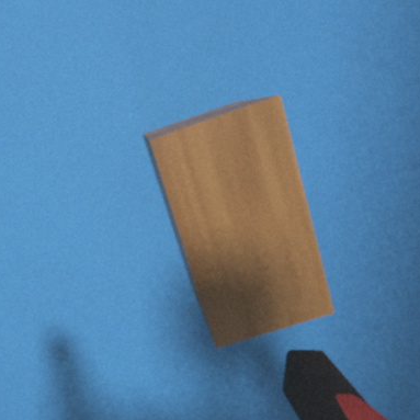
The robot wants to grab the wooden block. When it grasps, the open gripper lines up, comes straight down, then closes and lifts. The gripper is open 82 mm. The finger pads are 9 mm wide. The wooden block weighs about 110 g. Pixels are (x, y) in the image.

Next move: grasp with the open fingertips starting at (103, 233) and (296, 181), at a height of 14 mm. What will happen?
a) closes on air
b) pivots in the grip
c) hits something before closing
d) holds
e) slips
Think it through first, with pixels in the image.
Way in: clear.
The fingers overlap it by 43 mm from their tips.
Width at the pads: 41 mm
Once gripped, the pads press on it head-on.
Weight: about 110 g
Center of mass: (226, 213), 2 mm horizontally from the middle of where it's gripped
The pads can hold that.
Answer: d
